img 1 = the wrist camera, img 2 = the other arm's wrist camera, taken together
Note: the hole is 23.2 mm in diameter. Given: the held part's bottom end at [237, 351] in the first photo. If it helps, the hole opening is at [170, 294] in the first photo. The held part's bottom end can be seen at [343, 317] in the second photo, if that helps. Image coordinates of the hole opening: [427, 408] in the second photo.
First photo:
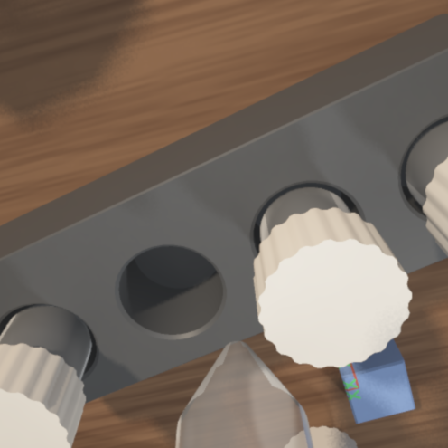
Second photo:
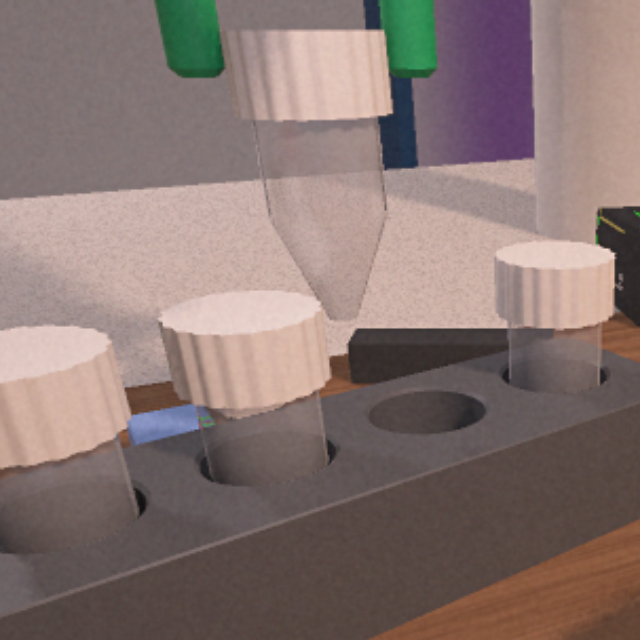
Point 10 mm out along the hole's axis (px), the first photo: [166, 322]
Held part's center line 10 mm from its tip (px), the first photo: [239, 392]
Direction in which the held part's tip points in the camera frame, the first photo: [-0.03, -0.41, 0.91]
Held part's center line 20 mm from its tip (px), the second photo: [327, 204]
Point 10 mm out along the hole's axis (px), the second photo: [423, 361]
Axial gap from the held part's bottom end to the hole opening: 19.7 mm
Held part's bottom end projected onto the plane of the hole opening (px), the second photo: [355, 415]
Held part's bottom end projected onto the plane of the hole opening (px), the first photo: [233, 292]

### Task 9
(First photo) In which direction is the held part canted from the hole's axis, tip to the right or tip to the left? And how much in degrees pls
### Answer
Left, 1°

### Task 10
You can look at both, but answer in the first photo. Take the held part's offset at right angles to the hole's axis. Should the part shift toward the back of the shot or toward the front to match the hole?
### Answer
Toward the back

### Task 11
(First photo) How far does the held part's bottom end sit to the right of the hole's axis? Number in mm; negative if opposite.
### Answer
13.9

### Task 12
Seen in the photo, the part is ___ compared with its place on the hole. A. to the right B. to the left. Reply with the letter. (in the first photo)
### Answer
A
